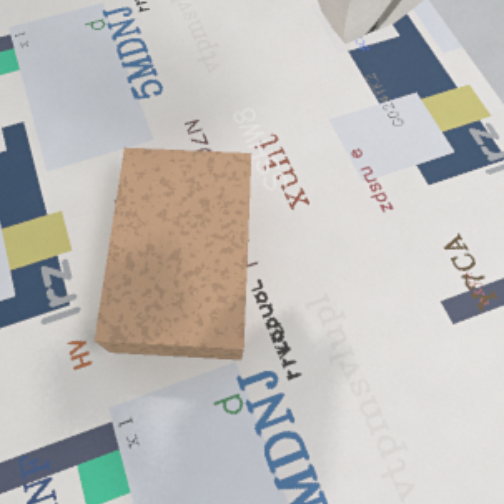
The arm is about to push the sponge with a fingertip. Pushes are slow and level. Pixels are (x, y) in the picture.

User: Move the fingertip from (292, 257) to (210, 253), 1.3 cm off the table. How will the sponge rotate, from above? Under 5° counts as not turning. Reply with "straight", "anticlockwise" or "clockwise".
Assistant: straight
